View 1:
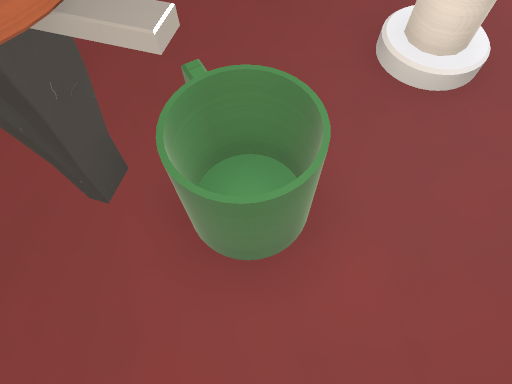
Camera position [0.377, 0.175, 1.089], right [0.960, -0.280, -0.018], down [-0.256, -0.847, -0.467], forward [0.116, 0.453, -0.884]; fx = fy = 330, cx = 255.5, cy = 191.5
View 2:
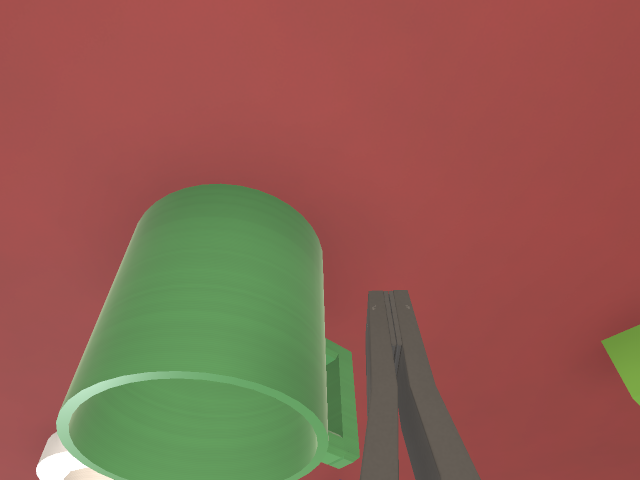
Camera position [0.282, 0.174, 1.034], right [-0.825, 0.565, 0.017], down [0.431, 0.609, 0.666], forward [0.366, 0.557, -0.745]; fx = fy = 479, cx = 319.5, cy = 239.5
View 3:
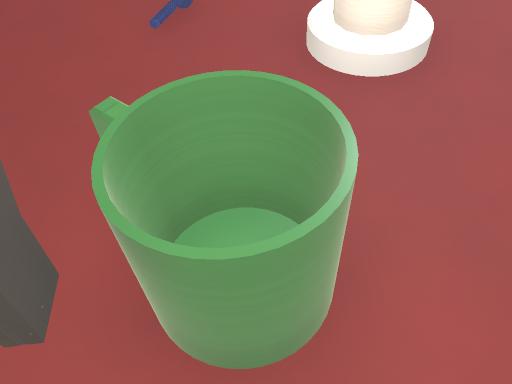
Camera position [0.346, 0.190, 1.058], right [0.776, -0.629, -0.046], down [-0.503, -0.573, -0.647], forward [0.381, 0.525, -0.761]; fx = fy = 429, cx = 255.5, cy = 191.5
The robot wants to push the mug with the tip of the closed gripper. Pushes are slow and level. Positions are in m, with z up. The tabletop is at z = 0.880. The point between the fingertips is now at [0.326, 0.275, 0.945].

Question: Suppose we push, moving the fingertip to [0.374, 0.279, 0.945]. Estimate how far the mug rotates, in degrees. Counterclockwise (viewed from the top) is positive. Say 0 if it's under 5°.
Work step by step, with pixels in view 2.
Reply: The push goes from [385, 315] to [264, 374].
In view 2, it goes mostly left.
The center of mass is at [230, 328]. Projected to the push's height, it's at [220, 398].
The push's line passes through the center of mass.
Pushing left, through the center of mass, slides it with almost no turn.
Answer: 0
